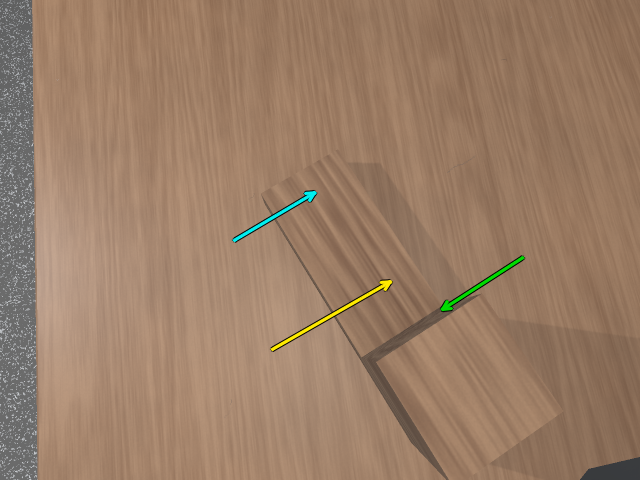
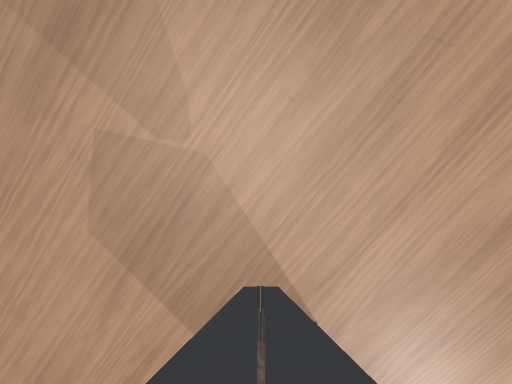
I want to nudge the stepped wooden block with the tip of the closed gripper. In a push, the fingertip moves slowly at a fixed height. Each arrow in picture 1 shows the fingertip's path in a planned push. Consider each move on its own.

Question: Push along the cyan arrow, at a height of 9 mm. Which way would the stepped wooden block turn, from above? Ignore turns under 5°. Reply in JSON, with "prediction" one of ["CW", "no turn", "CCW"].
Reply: {"prediction": "CW"}

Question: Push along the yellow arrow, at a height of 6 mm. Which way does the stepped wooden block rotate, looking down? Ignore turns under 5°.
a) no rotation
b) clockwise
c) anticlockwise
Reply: b
